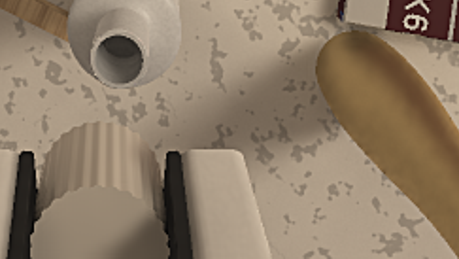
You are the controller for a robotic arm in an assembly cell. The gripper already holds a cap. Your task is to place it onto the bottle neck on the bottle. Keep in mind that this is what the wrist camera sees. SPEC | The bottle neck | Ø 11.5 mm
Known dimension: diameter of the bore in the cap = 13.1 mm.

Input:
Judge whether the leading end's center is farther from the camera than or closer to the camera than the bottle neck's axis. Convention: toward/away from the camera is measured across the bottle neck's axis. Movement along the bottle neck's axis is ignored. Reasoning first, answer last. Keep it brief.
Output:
Leading end at (100, 178), bottle neck at (118, 59)
Gap along the axis ≈ 29.5 mm
Pushed straight on, it lands at (115, 84)
Its miss has a component of 24.6 px farther from the camera
Scale that way ≈ 5.21 px/mm
Offset = 24.6 / 5.21 = 4.7 mm
So: farther
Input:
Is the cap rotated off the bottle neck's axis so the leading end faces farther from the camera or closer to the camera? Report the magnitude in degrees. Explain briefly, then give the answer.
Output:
Leading end at (100, 178)
10 mm back along its center line: (99, 236)
If it were straight, that would be at (93, 228)
The difference has a component of 7.6 px farther from the camera
At about 8.1 px/mm, that's 7.6 / 8.1 = 0.9 mm
Its back end leans asin(0.9 / 10) = 5° that way, so its leading end points closer to the camera
So: 5° closer
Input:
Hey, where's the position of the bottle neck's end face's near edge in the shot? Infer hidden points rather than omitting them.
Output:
(123, 30)
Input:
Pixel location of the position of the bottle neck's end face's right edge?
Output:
(148, 65)
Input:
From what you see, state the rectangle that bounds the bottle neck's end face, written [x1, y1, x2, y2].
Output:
[89, 29, 148, 89]
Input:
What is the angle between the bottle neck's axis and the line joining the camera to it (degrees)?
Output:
23
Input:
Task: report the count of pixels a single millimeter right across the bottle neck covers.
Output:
5.2
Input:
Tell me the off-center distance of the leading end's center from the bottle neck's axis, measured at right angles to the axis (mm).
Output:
4.7
